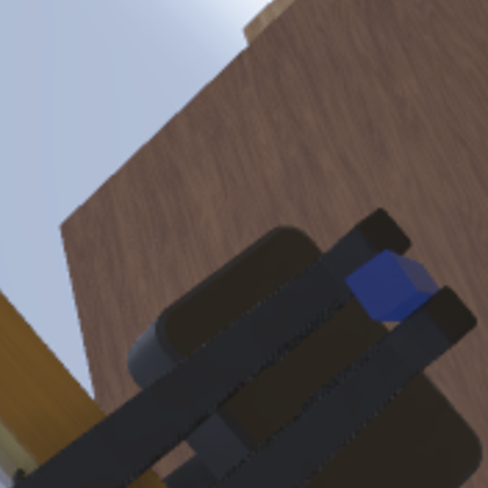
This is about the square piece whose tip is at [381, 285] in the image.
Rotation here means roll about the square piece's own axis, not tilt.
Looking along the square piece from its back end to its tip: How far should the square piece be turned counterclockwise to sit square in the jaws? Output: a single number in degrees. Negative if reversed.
-5

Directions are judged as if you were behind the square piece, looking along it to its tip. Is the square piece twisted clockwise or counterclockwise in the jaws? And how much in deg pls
5 deg counterclockwise

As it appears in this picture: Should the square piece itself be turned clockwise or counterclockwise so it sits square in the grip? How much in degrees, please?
5 deg counterclockwise

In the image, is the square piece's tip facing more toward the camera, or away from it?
Toward
